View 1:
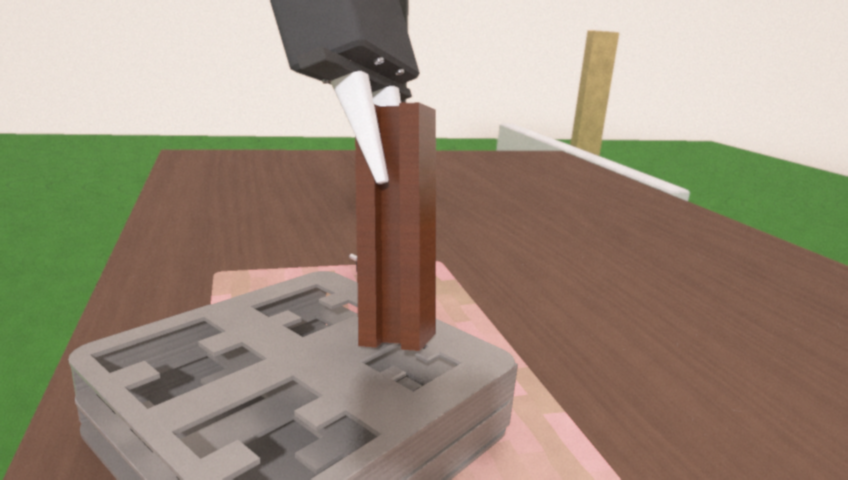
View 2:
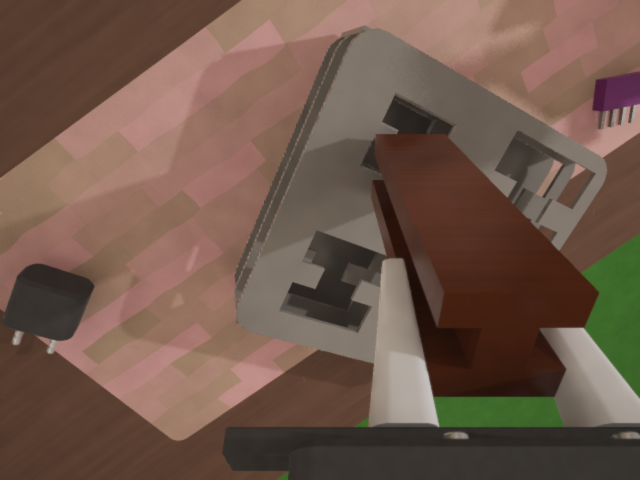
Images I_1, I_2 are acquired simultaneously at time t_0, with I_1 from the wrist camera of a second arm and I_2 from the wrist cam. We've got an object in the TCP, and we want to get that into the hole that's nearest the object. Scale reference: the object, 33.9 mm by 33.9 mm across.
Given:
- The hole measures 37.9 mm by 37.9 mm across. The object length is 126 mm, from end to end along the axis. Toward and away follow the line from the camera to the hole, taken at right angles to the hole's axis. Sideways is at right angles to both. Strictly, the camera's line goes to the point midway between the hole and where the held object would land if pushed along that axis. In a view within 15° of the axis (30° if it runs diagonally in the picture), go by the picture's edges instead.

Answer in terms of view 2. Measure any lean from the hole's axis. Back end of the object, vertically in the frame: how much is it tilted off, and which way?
11.7°, down
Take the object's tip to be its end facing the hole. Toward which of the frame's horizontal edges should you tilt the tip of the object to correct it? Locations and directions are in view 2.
Toward the bottom edge
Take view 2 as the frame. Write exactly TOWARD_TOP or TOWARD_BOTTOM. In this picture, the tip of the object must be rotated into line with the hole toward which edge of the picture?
TOWARD_BOTTOM
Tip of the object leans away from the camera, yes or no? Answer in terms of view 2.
Yes
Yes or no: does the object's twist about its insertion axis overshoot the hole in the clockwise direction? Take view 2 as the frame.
No
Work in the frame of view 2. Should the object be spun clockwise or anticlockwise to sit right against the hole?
clockwise
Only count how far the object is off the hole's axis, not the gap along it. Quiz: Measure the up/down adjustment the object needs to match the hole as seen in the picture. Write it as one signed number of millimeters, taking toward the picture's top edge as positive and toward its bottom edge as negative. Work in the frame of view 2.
+10.1 mm
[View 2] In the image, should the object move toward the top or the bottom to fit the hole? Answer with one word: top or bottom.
top
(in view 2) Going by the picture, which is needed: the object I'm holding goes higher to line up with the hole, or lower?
higher
